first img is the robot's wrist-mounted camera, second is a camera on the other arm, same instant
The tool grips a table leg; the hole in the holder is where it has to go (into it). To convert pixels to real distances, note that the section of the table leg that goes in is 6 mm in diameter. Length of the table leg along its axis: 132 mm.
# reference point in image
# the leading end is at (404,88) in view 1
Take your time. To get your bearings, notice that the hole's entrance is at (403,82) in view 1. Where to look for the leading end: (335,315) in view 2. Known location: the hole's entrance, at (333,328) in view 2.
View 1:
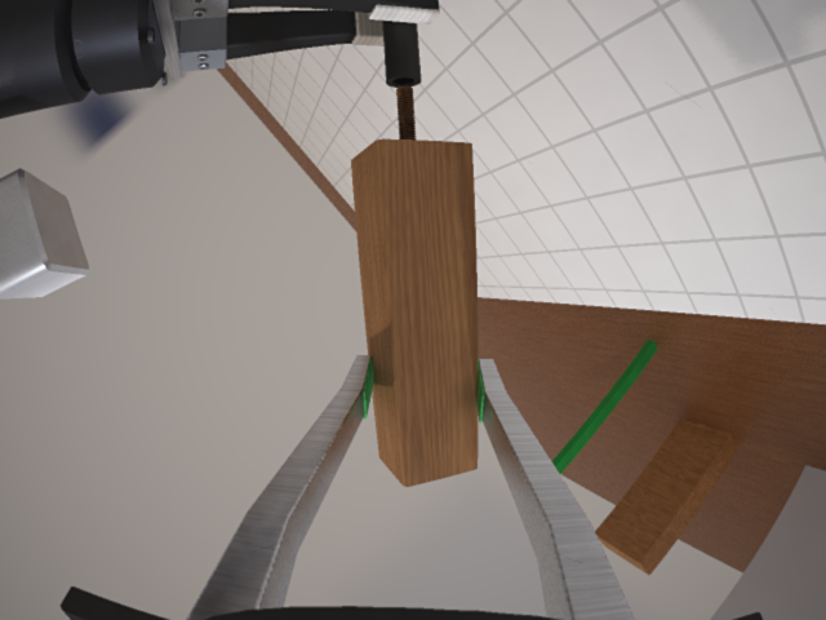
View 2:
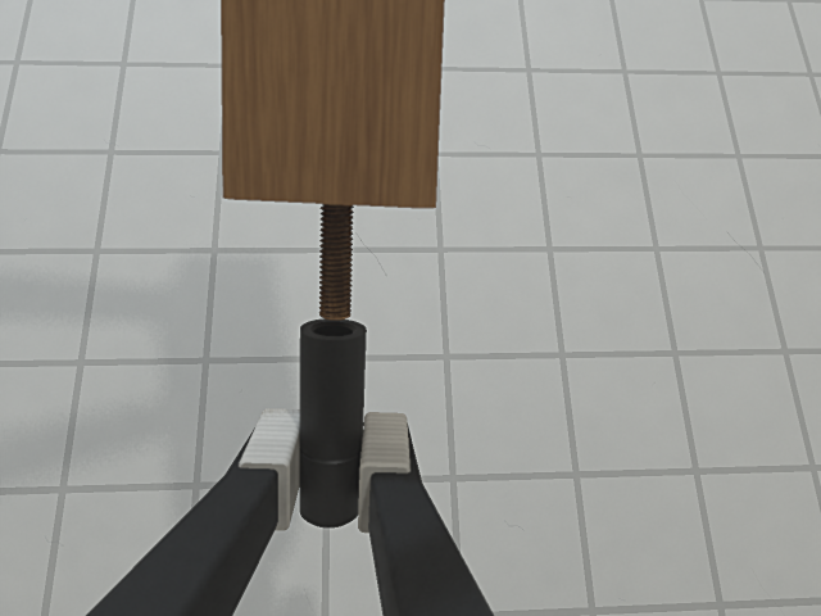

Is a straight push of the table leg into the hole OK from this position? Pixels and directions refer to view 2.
Yes. It's lined up and straight, so push it straight in.
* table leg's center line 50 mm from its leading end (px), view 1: (413,231)
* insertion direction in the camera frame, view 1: [-0.06, -0.99, -0.11]
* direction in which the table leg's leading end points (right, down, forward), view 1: [-0.06, -0.99, -0.11]
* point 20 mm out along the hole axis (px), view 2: (335,221)
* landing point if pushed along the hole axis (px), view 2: (334,328)
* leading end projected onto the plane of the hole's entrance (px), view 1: (404,82)
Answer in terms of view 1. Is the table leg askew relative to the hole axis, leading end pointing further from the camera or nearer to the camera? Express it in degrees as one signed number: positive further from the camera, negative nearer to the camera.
0.1
